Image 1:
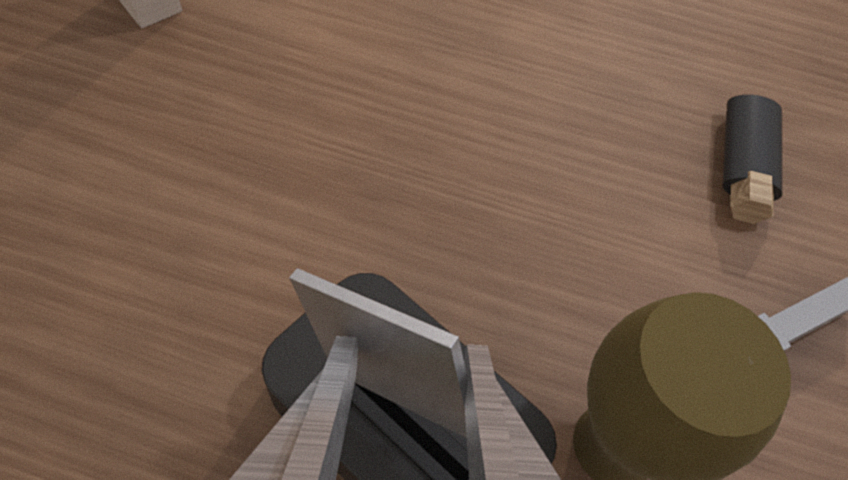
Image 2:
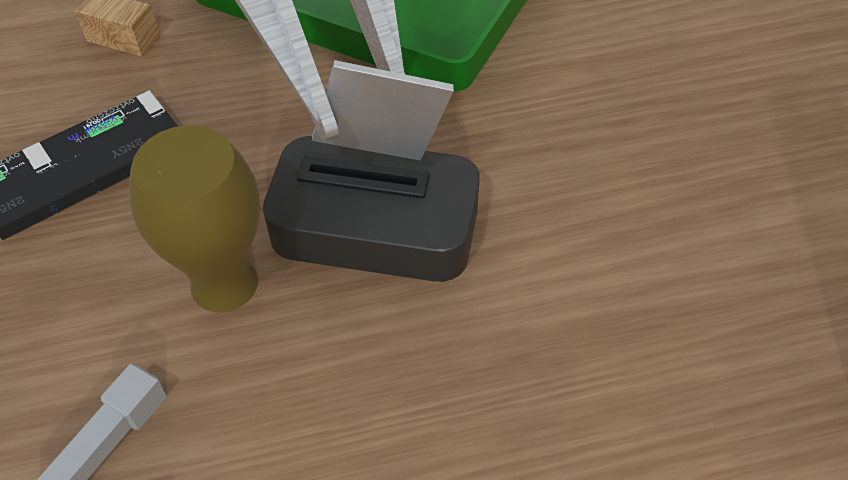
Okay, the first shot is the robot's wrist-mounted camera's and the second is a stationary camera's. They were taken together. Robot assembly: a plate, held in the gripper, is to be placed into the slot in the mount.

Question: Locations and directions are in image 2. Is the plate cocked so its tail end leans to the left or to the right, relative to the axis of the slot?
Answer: Right
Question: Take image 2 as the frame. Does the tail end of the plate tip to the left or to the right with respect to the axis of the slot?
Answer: Right
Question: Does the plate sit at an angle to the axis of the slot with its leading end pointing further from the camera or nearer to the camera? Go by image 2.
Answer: Further
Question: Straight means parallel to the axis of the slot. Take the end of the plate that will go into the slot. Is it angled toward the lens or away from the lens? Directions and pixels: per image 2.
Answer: Away from the lens
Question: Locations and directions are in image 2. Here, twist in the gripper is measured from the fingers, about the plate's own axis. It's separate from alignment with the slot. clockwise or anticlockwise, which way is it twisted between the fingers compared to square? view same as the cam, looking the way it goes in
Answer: clockwise
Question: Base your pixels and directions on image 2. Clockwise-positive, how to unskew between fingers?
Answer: -29°
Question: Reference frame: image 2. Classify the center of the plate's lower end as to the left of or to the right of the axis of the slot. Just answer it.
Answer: Right
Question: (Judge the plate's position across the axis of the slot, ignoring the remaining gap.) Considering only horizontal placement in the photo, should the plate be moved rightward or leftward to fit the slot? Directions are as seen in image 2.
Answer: It should be moved leftward.
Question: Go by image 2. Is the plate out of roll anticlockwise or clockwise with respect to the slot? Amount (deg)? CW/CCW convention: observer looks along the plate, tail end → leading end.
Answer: 11° anticlockwise
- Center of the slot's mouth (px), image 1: (407, 424)
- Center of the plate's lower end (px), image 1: (402, 400)
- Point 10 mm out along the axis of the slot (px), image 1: (409, 413)
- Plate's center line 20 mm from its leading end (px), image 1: (388, 360)
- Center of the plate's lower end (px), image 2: (366, 147)
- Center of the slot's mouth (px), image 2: (363, 174)
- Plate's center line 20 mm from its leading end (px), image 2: (379, 116)
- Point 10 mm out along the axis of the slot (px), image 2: (361, 158)
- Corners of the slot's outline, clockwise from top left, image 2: (311, 163), (417, 178), (415, 186), (308, 171)
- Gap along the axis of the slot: 16.8 mm
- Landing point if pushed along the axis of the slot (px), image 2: (369, 175)
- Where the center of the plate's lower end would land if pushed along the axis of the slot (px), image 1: (400, 418)
